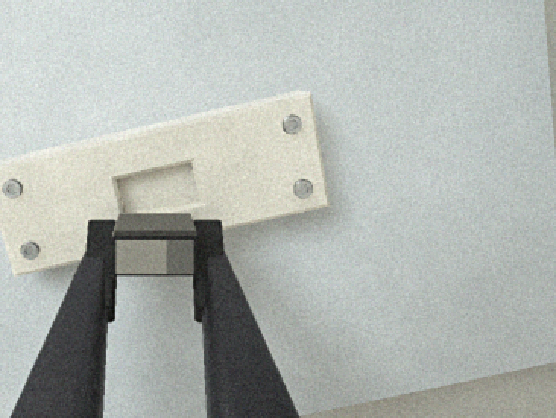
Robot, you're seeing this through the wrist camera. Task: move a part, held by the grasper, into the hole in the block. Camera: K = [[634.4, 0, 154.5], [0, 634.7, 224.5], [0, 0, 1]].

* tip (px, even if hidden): (154, 229)
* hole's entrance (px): (158, 191)
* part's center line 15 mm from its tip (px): (154, 244)
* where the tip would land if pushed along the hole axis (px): (154, 229)

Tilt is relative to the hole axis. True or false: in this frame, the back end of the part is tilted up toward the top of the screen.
True

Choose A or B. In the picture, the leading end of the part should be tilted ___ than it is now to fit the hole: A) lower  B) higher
B

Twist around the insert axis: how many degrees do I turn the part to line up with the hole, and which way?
13°, counterclockwise

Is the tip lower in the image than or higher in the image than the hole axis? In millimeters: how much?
8 mm lower

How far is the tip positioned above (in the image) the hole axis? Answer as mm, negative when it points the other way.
-8
